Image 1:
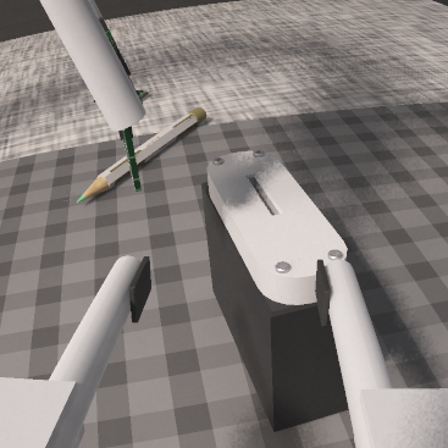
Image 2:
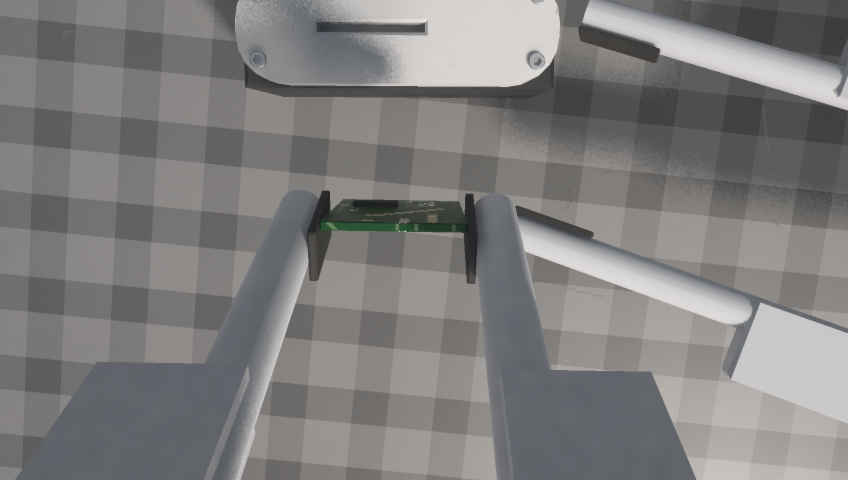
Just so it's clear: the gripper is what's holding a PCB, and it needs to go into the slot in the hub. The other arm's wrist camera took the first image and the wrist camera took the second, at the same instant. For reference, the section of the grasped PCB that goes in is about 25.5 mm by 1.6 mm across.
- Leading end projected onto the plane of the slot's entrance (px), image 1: (144, 232)
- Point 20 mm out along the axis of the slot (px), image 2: (363, 14)
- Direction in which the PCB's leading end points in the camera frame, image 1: [0.05, 0.76, 0.65]
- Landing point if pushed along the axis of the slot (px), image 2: (404, 195)
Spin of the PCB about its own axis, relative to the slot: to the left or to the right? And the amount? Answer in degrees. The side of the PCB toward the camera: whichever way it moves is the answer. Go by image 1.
Left, 1 deg
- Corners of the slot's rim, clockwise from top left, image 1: (247, 176), (254, 175), (280, 212), (273, 214)
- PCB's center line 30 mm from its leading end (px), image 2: (395, 220)
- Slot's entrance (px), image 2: (370, 26)
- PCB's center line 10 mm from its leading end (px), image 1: (127, 139)
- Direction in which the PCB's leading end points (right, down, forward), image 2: [-0.01, -0.15, 0.99]
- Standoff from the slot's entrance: 21.5 mm
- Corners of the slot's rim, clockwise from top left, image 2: (316, 21), (425, 22), (425, 32), (316, 31)
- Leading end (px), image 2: (401, 203)
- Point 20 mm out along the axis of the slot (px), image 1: (260, 138)
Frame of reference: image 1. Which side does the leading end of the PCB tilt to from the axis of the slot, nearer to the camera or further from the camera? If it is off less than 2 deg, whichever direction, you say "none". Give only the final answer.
none
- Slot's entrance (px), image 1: (263, 193)
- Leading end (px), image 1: (133, 170)
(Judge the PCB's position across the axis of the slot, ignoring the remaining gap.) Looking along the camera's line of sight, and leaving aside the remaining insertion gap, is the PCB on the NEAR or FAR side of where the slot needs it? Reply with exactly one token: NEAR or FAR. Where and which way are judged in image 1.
NEAR
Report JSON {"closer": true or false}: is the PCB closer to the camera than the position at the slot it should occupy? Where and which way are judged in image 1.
{"closer": true}
